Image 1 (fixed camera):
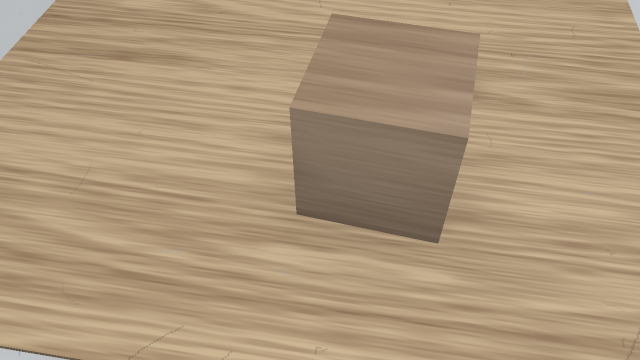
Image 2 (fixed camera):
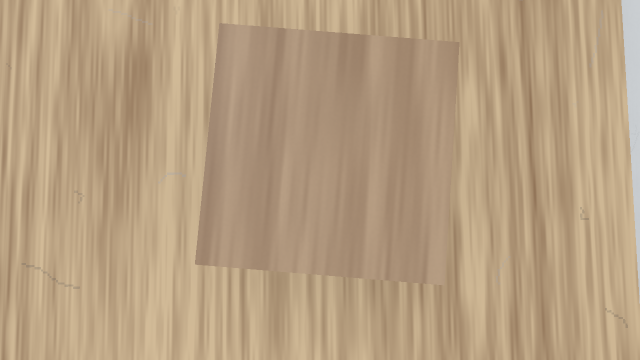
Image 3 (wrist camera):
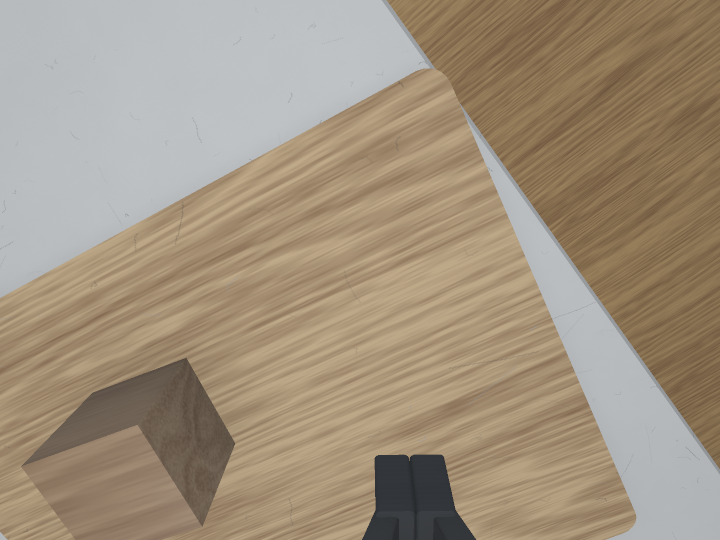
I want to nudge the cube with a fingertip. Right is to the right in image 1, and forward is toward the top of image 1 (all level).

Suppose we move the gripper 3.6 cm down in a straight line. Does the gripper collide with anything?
No
